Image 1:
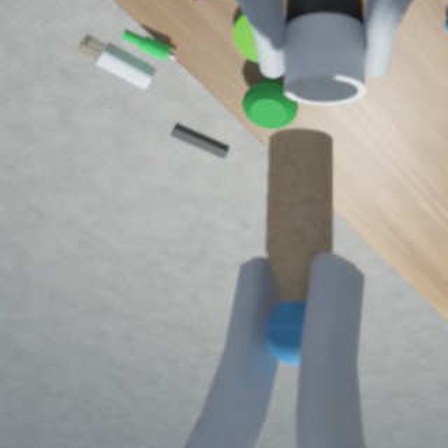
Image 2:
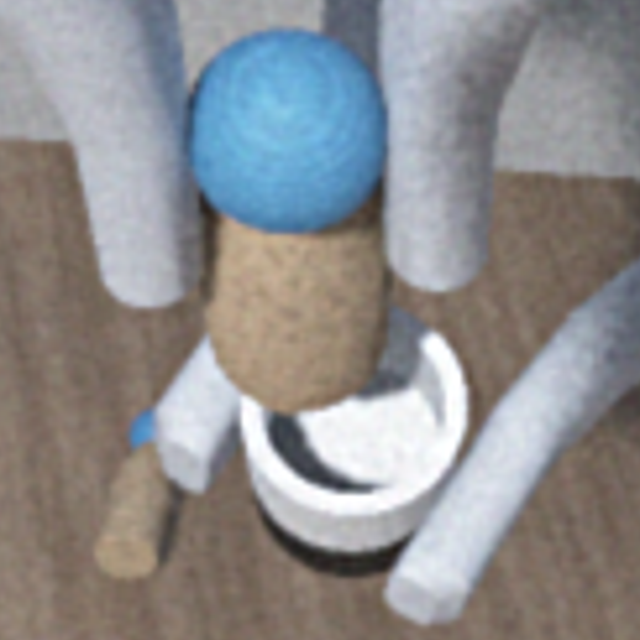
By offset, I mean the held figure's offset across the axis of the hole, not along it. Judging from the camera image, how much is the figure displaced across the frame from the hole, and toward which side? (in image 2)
4.1 mm toward the left

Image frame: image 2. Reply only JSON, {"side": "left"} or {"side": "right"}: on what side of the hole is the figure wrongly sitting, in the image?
{"side": "left"}

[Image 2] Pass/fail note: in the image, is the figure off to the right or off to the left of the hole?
Off to the left

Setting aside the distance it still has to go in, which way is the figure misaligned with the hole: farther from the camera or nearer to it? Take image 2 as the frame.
Farther

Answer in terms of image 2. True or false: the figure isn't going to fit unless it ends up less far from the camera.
True

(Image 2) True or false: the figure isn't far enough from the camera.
False
